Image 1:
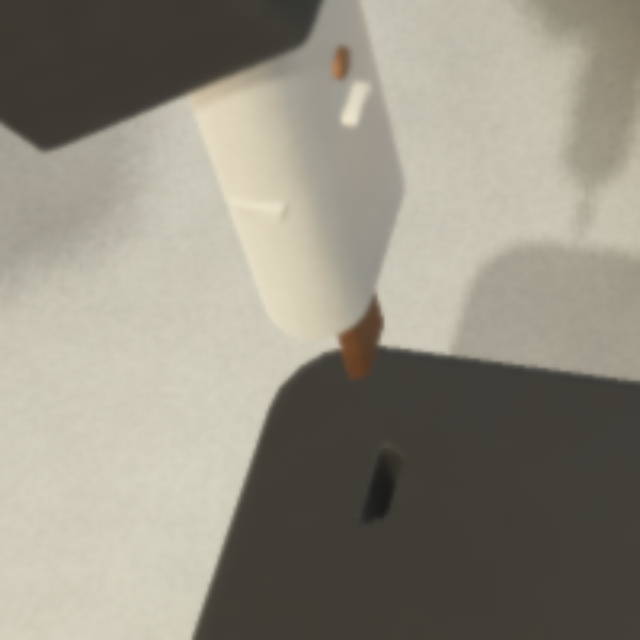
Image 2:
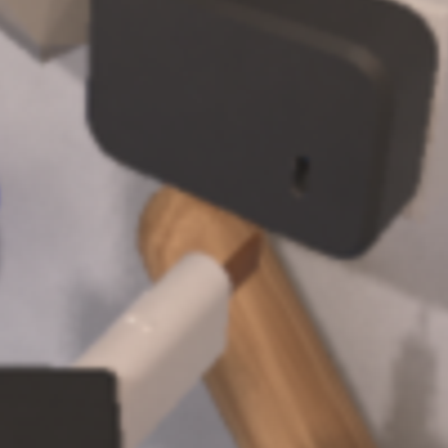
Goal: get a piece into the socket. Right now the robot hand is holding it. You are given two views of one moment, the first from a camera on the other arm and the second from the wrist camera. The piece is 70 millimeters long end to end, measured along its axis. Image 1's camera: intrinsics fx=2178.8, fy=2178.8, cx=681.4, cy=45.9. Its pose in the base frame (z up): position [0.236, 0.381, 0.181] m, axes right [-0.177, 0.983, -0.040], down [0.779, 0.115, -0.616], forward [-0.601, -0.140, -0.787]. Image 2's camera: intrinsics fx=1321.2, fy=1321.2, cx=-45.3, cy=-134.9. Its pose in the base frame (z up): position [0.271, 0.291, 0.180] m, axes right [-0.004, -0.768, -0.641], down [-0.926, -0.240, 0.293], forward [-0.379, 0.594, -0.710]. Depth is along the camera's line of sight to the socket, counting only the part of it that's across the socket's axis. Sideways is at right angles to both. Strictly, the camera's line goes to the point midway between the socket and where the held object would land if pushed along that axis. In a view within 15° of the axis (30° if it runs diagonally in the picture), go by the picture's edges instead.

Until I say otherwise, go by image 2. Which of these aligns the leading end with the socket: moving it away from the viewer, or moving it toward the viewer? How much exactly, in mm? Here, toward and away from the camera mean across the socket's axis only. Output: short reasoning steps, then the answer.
Image 2: leading end at (257, 248), socket at (300, 175)
Image 1: leading end at (369, 348), socket at (382, 484)
Let g be the gap along the axis, d the offset away from image 2's camera, and s the offset to the right in image 2
s ≈ 2.2 mm
In image 2 it looks 9.5 mm out along the axis: 0.65 g + 0.76 d - 0.01 s = 9.5
In image 1 it looks 1.8 mm across the axis (right is positive): 0.87 d - 0.5 s = 1.8
Solving: g = 10.8 mm, d = 3.3 mm
So: Toward, 3.3 mm
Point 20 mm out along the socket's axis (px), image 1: (332, 328)
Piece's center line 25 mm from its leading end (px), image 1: (298, 114)
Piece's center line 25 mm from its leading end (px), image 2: (140, 369)
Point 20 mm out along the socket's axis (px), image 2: (217, 259)
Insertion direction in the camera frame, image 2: [0.64, -0.29, 0.71]
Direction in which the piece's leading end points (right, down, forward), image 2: [0.64, -0.29, 0.71]
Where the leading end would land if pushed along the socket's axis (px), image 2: (299, 204)
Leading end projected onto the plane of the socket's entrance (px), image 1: (393, 429)
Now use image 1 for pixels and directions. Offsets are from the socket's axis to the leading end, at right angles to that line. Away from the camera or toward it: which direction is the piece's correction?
Toward the camera.
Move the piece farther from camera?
No
